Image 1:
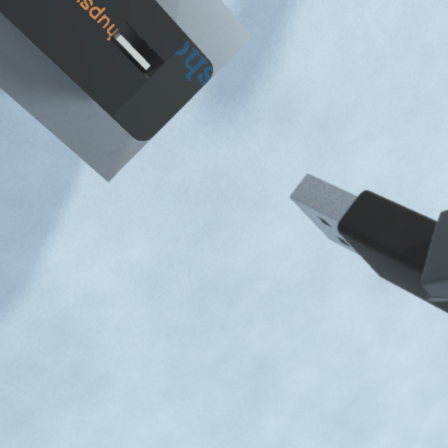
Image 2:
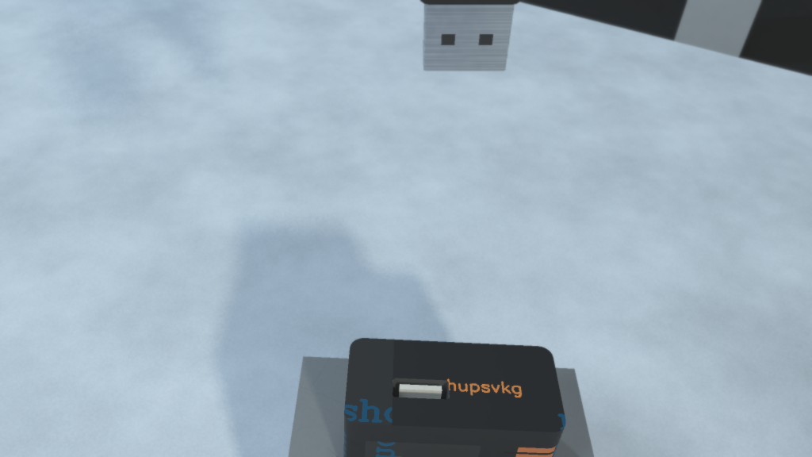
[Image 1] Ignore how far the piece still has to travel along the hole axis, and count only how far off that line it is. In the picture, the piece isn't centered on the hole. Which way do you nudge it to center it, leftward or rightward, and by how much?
Leftward, 0.9 mm
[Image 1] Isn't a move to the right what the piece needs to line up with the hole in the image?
No
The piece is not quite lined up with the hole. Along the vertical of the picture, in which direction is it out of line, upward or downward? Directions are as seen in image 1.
Upward
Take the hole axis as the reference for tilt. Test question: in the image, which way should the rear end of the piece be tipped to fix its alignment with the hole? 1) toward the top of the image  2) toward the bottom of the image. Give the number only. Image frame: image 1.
2
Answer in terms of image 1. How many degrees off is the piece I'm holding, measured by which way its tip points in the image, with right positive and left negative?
-11°
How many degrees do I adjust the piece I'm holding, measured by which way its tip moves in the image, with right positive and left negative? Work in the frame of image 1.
11°
